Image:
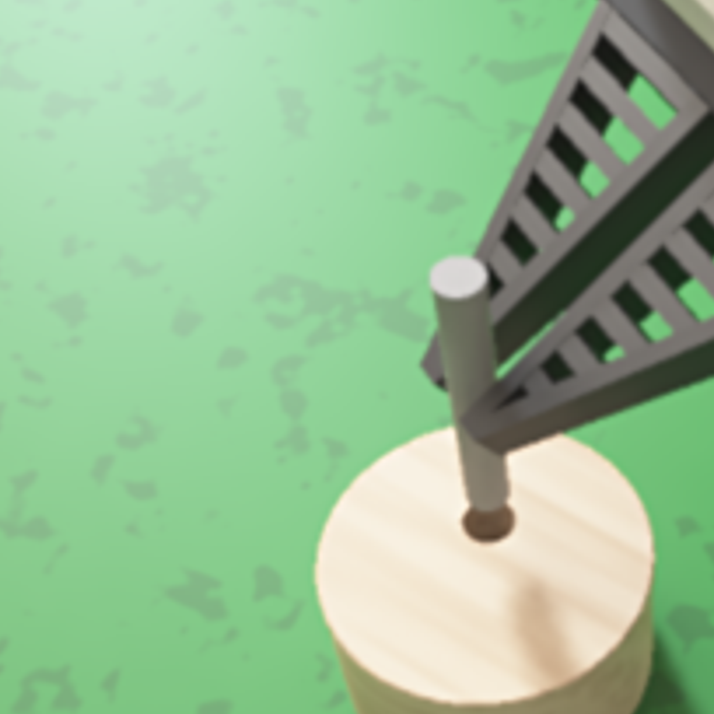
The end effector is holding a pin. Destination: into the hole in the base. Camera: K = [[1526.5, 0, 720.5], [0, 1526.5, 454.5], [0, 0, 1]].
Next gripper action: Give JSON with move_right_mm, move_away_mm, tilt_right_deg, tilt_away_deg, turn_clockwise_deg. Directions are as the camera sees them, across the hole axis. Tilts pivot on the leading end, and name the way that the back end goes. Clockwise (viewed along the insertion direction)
{"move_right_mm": -0.4, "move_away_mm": 0.1, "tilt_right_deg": 0, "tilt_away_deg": 0, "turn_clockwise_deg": 0}
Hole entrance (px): (488, 520)
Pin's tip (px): (487, 491)
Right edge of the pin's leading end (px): (511, 488)
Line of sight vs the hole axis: 35 degrees
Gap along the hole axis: 8 mm
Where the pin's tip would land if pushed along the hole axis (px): (491, 521)
